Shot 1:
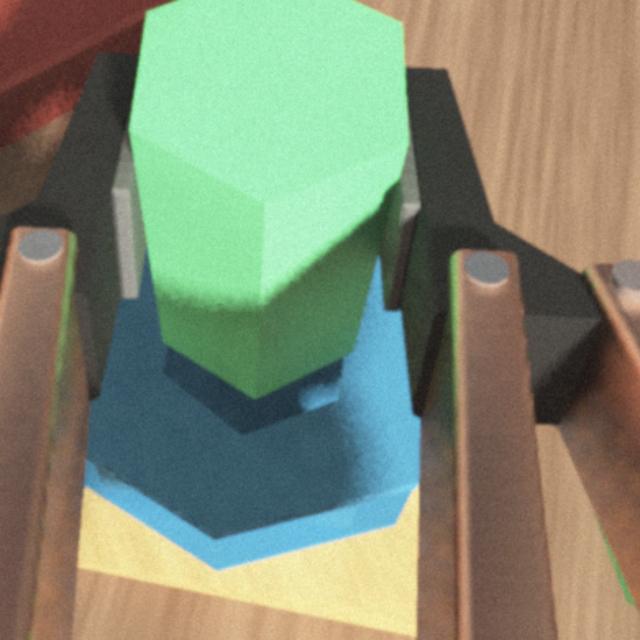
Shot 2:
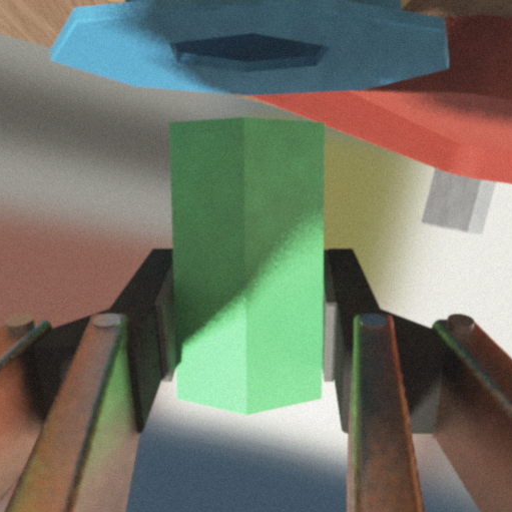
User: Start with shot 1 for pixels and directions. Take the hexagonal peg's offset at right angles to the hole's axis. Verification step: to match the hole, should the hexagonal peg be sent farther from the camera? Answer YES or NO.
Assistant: NO
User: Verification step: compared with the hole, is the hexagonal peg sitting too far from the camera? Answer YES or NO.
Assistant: YES
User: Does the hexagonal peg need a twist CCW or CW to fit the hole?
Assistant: It needs a 6° twist CW.
